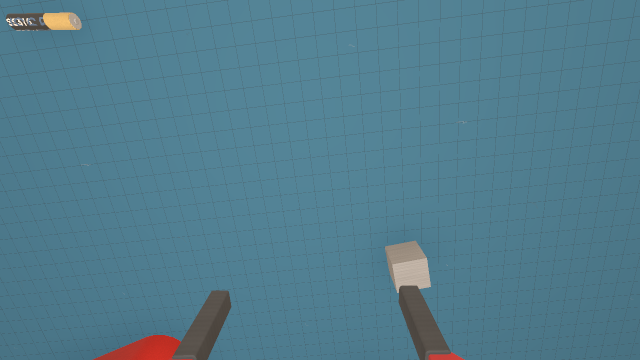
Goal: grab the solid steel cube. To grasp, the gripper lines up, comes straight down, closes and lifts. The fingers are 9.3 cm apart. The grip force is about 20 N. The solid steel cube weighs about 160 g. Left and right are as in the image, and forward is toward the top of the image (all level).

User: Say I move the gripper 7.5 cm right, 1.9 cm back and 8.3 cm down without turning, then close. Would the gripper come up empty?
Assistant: No

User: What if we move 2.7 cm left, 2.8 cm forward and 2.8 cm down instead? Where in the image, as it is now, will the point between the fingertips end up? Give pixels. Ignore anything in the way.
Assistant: [272, 227]

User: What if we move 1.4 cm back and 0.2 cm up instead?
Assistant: [313, 320]

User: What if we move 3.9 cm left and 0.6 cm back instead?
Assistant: [244, 304]

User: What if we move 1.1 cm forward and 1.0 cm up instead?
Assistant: [312, 291]
